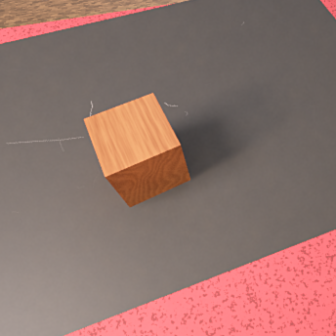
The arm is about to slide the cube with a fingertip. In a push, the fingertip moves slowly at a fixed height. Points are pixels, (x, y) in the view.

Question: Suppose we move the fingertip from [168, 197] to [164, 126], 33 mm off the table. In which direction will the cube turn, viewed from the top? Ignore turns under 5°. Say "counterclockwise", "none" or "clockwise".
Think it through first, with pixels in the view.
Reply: In the view, it goes mostly up.
The center of mass is at [141, 151]. Projected to the push's height, it's at [137, 144].
The push's line passes right of the center of mass.
Pushing up, right of the center of mass, turns it counterclockwise.
Answer: counterclockwise
